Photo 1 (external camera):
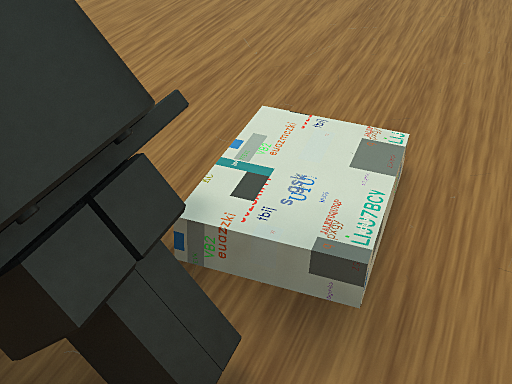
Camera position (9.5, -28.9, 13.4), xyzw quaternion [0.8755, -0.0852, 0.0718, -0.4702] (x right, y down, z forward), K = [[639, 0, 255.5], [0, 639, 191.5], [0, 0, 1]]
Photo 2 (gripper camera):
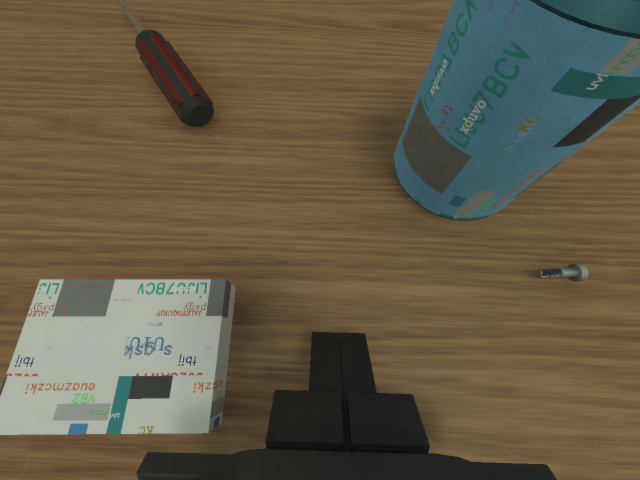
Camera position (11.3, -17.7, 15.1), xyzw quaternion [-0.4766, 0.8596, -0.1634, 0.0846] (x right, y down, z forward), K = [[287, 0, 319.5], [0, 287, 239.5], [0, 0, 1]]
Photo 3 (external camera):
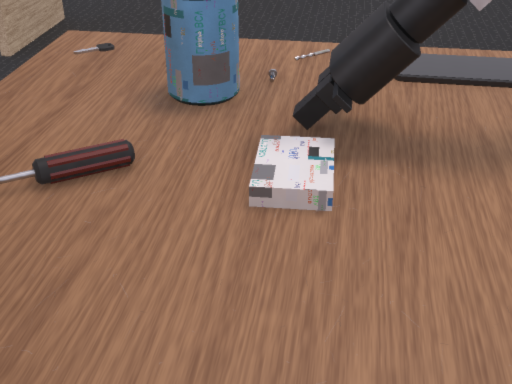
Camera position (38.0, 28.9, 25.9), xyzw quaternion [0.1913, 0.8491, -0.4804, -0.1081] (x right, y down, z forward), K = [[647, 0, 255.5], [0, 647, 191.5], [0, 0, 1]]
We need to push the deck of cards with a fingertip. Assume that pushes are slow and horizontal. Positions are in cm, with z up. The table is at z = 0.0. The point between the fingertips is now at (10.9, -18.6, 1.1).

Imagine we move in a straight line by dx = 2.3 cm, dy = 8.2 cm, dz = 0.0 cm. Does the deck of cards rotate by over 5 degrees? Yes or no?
Yes
